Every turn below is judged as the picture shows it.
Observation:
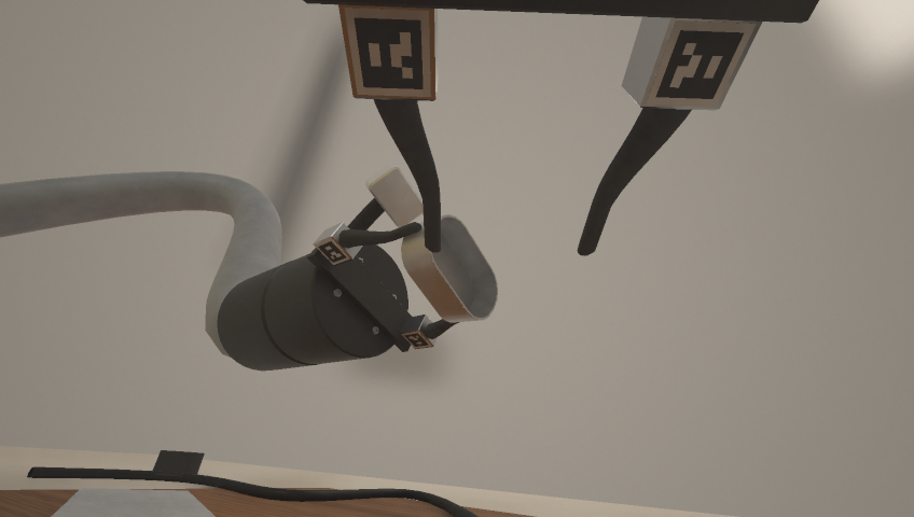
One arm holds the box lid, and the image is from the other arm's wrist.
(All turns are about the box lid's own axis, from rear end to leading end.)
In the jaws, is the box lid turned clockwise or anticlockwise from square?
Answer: Clockwise
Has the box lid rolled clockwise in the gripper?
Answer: Yes
